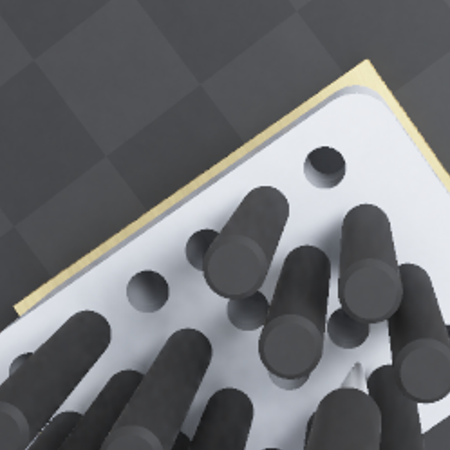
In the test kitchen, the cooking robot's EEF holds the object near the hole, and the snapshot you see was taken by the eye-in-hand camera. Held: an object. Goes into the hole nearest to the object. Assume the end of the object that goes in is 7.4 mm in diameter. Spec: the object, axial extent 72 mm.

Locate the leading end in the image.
(358, 366)

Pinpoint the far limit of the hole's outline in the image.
(348, 348)

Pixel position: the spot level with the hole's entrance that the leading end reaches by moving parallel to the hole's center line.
(357, 314)

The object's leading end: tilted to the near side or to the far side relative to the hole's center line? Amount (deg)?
0°

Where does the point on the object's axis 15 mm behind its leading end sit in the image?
(351, 400)

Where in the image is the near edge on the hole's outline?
(348, 306)

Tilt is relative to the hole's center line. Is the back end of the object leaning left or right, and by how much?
Left, 4°

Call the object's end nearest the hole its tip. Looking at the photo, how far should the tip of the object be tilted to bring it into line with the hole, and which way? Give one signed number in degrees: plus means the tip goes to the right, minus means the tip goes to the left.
-4°

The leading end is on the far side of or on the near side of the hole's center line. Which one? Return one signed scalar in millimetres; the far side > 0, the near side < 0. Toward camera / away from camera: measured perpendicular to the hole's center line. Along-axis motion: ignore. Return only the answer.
-2.6

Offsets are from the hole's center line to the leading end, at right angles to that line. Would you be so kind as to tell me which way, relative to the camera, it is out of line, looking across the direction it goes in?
Toward the camera

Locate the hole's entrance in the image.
(348, 327)

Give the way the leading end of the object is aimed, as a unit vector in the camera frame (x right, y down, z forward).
[0.07, 0.00, 1.00]

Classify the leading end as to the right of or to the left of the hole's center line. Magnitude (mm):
Right, 1.8 mm

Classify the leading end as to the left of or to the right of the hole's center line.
Right
